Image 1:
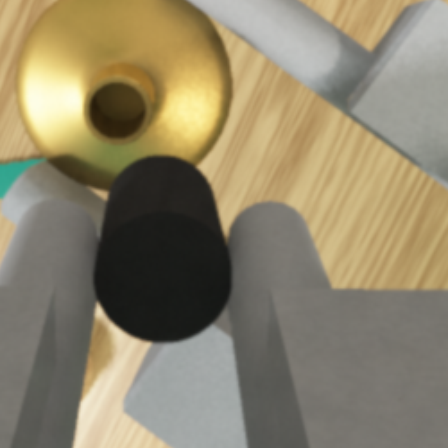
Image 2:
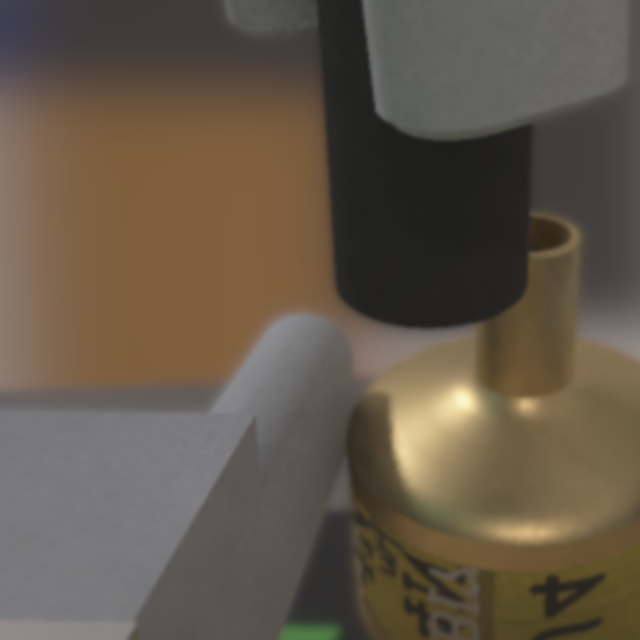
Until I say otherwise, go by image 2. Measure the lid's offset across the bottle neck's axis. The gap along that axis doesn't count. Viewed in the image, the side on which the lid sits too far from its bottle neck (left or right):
Left

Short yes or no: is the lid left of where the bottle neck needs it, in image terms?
Yes

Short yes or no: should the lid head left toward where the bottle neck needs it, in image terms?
No

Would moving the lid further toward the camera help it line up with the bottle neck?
No

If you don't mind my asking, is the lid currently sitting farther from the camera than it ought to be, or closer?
closer
